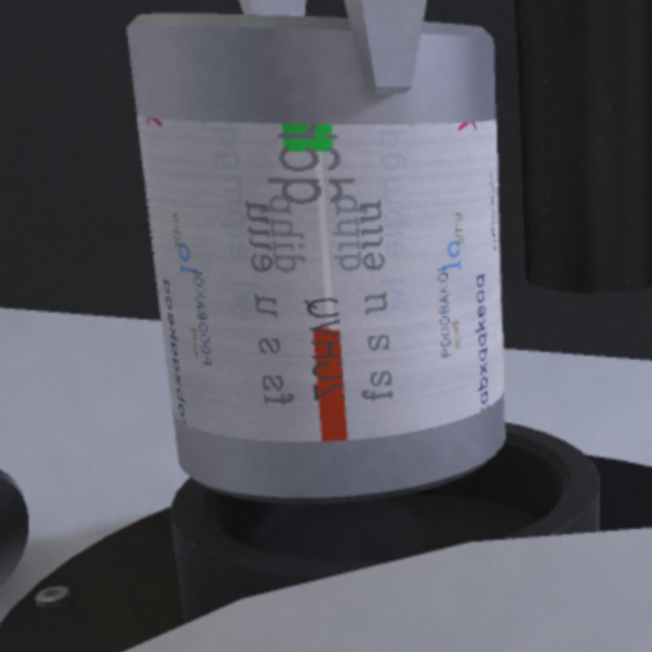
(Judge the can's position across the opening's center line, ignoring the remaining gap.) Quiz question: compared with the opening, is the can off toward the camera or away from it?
Toward it

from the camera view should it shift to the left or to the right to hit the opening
to the right

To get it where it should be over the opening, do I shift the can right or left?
right

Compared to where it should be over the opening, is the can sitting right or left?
left

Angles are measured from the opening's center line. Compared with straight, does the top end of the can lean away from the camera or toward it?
away

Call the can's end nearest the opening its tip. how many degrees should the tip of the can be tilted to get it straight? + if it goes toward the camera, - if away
-2°
